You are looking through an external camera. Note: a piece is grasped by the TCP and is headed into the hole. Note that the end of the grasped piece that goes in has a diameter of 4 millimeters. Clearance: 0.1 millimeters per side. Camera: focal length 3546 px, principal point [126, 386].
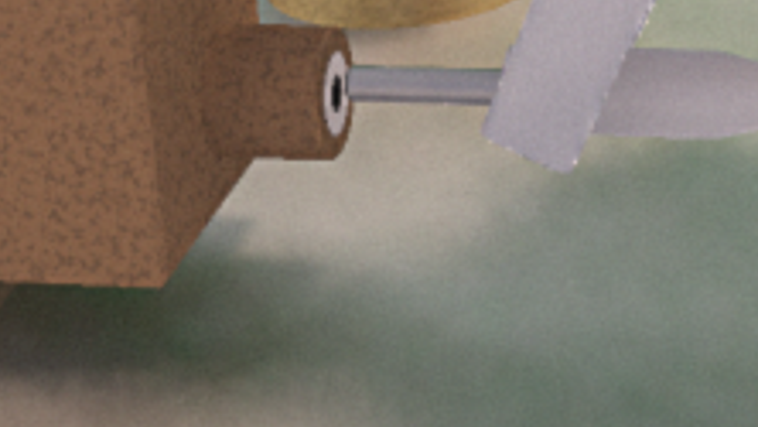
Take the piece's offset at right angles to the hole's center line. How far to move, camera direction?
2 mm away from the camera.

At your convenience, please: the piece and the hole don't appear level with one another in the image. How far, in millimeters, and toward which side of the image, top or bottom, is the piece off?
Toward the top, 1 mm

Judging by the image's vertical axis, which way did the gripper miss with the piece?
Up
